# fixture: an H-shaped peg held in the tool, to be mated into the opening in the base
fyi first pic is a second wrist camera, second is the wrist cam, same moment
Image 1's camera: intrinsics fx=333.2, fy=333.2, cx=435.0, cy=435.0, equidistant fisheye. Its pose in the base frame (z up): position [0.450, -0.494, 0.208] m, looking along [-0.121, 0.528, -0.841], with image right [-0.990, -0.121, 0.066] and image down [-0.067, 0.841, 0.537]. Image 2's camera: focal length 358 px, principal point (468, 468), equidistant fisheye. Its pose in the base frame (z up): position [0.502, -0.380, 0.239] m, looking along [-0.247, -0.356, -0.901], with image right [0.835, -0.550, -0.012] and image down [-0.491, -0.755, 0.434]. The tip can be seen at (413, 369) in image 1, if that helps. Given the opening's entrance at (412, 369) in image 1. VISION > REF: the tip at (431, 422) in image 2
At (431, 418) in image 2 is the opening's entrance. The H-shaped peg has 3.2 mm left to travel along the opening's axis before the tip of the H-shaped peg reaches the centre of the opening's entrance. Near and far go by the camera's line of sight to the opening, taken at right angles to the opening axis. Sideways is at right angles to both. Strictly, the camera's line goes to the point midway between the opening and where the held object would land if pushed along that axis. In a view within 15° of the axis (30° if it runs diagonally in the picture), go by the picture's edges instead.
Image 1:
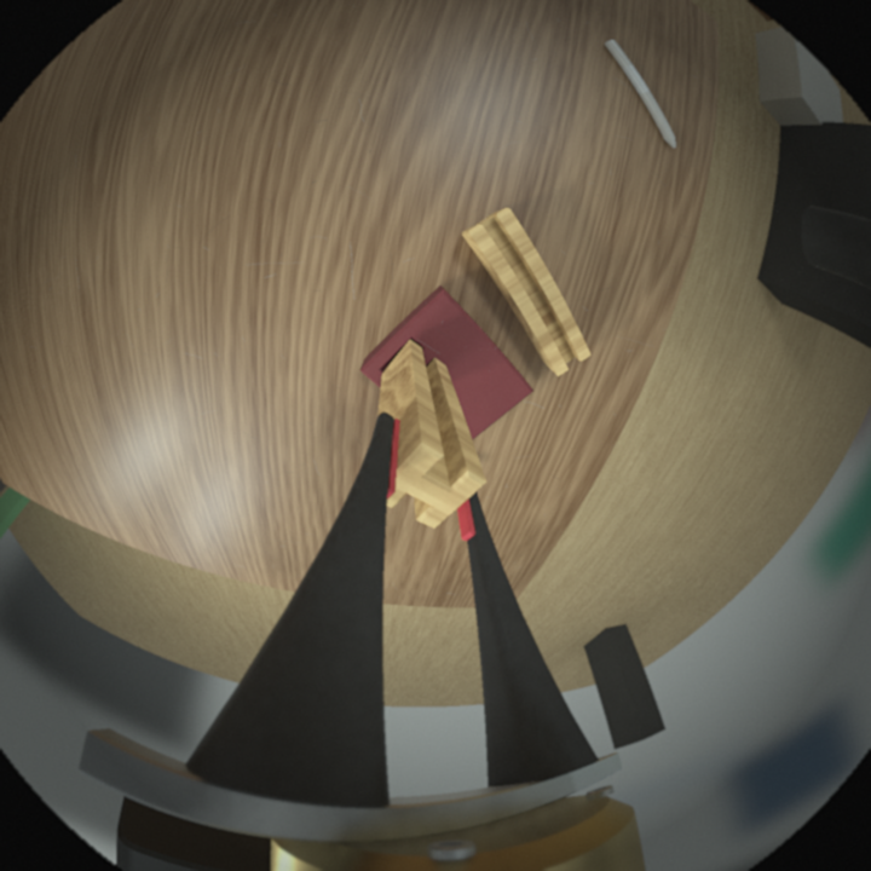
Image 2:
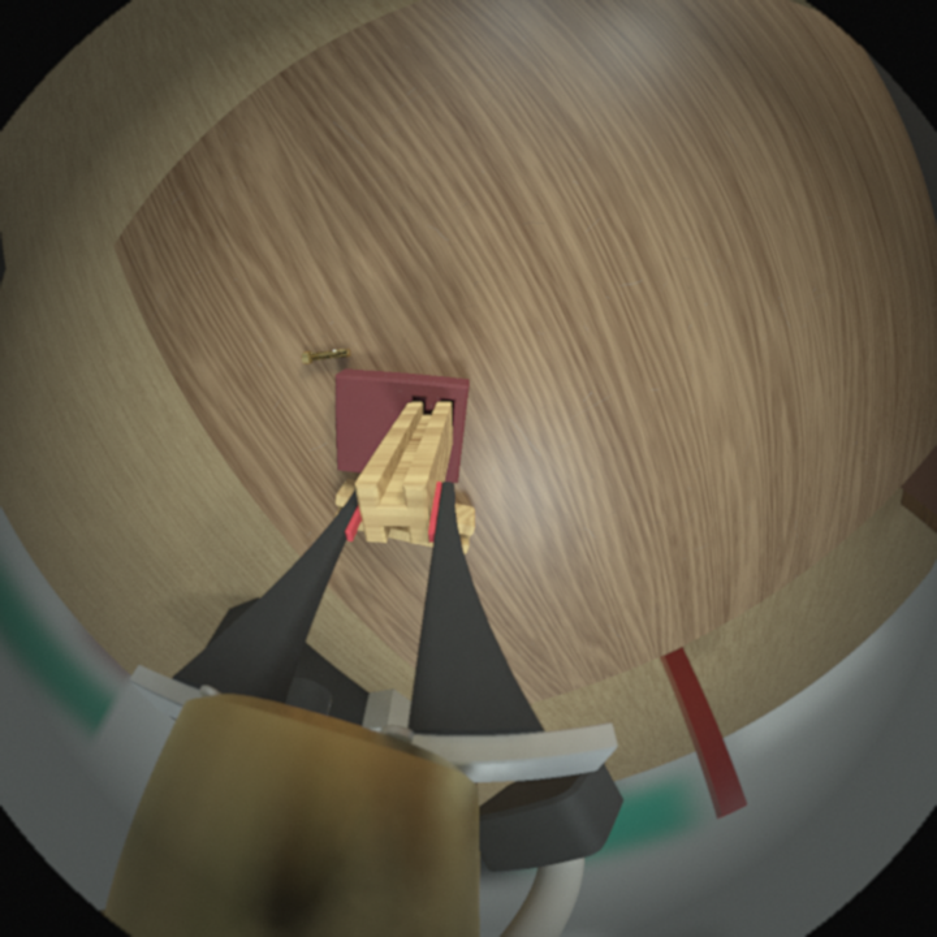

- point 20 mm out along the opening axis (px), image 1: (412, 382)
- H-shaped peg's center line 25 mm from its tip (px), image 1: (416, 387)
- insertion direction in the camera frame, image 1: [-0.07, -0.54, 0.84]
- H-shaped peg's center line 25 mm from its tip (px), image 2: (424, 437)
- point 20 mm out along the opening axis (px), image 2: (427, 428)
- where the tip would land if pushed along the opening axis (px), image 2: (431, 420)
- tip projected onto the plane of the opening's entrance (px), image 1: (413, 367)
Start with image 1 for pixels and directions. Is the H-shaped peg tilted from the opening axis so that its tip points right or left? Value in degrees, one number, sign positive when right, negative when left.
-2
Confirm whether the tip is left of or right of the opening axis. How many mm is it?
right, 1.0 mm
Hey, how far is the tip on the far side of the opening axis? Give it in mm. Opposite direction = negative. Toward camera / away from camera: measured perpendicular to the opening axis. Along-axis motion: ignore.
-1.2
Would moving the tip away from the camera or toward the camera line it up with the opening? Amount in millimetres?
away, 1.2 mm
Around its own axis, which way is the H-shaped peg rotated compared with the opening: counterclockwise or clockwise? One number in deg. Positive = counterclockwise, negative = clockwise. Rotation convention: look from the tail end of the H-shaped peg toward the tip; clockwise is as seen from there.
+7
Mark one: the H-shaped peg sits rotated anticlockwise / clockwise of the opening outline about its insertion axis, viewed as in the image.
anticlockwise
